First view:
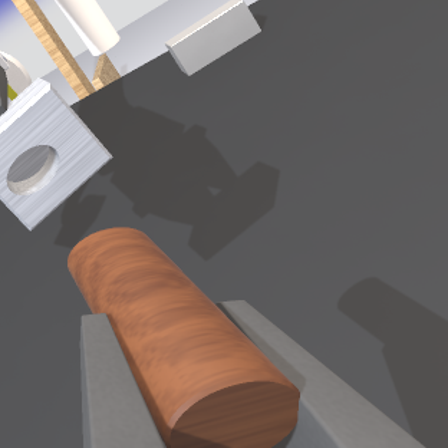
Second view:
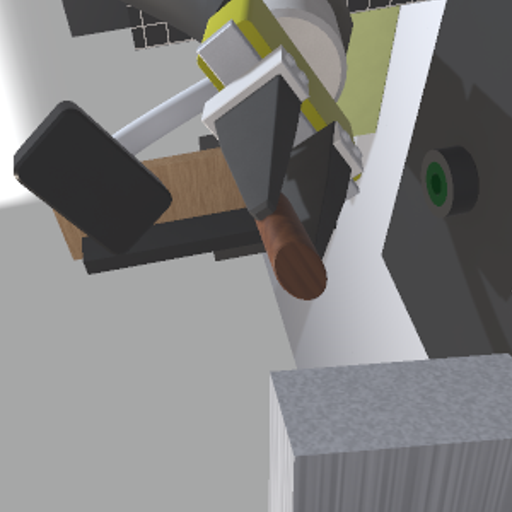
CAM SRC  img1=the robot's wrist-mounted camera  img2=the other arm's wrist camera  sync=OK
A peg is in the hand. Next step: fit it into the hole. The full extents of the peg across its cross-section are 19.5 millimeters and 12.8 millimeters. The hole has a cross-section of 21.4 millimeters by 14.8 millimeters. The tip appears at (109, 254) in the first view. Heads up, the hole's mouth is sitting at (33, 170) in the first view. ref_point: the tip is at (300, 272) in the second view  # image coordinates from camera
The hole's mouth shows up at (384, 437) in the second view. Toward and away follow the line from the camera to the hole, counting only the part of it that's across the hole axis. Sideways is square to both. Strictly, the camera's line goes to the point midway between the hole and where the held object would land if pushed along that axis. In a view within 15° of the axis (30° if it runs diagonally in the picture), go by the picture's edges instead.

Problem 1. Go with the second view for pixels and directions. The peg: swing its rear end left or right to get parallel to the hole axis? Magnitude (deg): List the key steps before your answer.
Tip at (300, 272)
30 mm back along its center line: (281, 229)
If it were straight, that would be at (280, 231)
The difference has a component of 1.9 px right
At about 3.24 px/mm, that's 1.9 / 3.24 = 0.6 mm
Its rear end leans asin(0.6 / 30) = 1° that way, so its tip points left
=> 1° left
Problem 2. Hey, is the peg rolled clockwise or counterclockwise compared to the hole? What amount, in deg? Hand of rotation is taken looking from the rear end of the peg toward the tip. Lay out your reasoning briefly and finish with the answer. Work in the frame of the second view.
Across its tip, its midline runs from (281, 283) to (319, 261)
Matched to the hole, that would run from (278, 273) to (322, 271)
So it's rolled about 32° clockwise
=> 32° clockwise
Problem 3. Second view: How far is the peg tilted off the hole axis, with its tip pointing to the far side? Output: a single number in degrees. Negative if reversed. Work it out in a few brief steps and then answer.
Tip at (300, 272)
30 mm back along its center line: (281, 229)
If it were straight, that would be at (280, 231)
The difference has a component of 1.0 px to the near side
At about 2.92 px/mm, that's 1.0 / 2.92 = 0.3 mm
Its rear end leans asin(0.3 / 30) = 1° that way, so its tip points to the far side
=> 1
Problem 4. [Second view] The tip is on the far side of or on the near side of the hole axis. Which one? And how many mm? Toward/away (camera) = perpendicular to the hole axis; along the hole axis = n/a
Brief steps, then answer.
The second view: tip at (300, 272), hole at (384, 437)
The first view: tip at (109, 254), hole at (33, 170)
Let g be the gap along the axis, d the offset away from the second view's camera, and s the offset to the right in the second view
s ≈ -0.2 mm
In the second view it looks 46.2 mm out along the axis: 0.71 g - 0.7 d = 46.2
In the first view it looks 2.4 mm across the axis (right is positive): 0.94 d - 0.33 s = 2.4
Solving: g = 67.5 mm, d = 2.5 mm
=> 2.5 mm to the far side
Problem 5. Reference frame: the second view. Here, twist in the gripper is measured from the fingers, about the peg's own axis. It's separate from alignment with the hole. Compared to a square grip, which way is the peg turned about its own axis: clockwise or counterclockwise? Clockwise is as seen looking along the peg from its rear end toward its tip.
Counterclockwise
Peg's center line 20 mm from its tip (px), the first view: (149, 307)
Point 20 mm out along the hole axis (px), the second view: (349, 367)
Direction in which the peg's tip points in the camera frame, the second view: [0.06, 0.45, -0.89]
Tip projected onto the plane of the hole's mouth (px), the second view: (388, 448)
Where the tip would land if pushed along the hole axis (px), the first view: (39, 167)
